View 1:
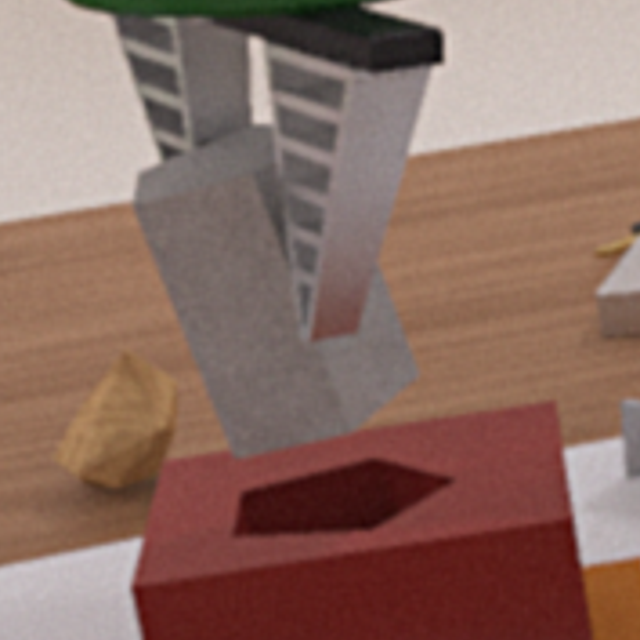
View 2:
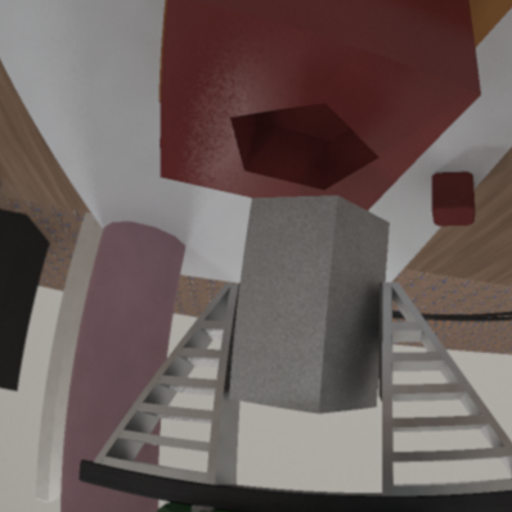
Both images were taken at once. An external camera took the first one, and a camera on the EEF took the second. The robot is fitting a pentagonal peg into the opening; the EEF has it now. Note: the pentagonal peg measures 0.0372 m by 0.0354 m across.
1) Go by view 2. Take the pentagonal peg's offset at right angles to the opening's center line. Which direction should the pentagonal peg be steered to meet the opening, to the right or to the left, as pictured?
It should be steered to the left.
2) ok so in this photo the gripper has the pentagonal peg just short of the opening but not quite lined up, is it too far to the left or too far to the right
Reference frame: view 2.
too far to the right
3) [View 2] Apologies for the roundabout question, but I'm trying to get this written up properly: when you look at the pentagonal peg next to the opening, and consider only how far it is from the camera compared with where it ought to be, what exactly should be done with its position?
Move it closer to the camera
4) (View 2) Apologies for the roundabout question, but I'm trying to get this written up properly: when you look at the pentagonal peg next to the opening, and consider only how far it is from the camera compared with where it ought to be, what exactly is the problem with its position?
It's too far from the camera
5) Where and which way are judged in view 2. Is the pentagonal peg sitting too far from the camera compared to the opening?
Yes
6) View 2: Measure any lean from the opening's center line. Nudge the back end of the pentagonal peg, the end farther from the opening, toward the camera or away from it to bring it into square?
Toward the camera
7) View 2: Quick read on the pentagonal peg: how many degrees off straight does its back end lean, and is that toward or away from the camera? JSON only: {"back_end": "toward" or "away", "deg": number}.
{"back_end": "away", "deg": 10}
